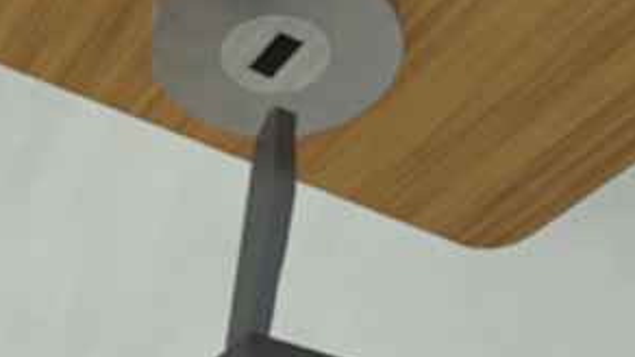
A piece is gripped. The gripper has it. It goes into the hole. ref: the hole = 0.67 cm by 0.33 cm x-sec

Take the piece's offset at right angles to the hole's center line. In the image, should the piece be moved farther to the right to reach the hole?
No

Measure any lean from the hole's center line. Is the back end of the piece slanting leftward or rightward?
It slants leftward.

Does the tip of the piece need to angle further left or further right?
Further left

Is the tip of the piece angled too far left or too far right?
Too far right

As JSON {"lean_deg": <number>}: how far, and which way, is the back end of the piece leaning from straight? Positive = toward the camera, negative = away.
{"lean_deg": -13}

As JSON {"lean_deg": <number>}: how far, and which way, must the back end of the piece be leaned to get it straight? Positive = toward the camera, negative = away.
{"lean_deg": 13}

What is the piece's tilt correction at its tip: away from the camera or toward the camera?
The tip needs 13° away from the camera.
